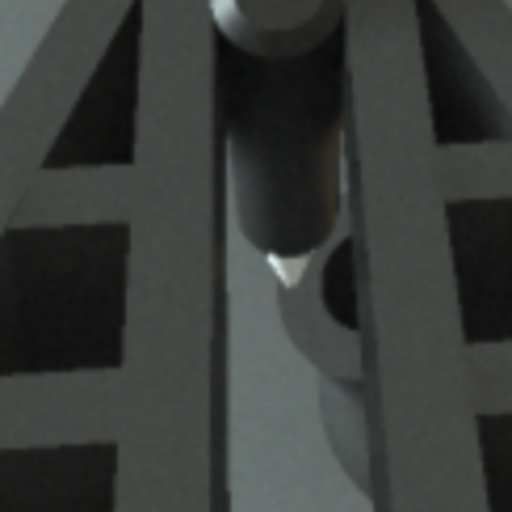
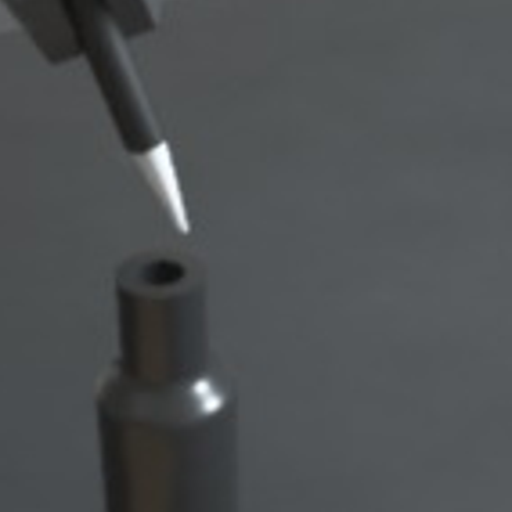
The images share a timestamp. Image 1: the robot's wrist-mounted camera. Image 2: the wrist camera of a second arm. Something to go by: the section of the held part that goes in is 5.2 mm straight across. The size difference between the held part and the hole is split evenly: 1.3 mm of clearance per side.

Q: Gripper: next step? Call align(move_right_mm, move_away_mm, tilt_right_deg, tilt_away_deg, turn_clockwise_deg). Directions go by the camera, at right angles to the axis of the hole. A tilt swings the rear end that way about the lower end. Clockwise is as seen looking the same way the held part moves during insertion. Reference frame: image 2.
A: align(-3.9, -1.7, 19, -5, 0)
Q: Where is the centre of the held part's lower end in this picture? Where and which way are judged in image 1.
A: (291, 279)
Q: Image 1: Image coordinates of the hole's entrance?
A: (370, 278)
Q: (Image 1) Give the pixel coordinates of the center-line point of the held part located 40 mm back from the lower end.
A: (281, 67)
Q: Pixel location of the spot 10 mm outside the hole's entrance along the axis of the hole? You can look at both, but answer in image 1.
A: (327, 229)
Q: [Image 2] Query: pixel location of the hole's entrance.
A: (160, 272)
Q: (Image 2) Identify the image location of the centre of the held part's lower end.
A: (183, 231)
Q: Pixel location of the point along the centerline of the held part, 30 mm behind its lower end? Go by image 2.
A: (111, 60)
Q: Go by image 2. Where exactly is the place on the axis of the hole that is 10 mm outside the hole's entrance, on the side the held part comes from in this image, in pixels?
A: (158, 218)
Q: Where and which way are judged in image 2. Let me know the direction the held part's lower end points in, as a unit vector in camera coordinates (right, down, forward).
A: [0.30, 0.84, 0.45]
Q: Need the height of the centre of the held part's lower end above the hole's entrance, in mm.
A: 6.4 mm
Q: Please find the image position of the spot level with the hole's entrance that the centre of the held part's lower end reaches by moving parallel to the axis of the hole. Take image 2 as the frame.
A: (185, 266)
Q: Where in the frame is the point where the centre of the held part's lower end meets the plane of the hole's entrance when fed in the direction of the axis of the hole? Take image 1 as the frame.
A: (320, 309)
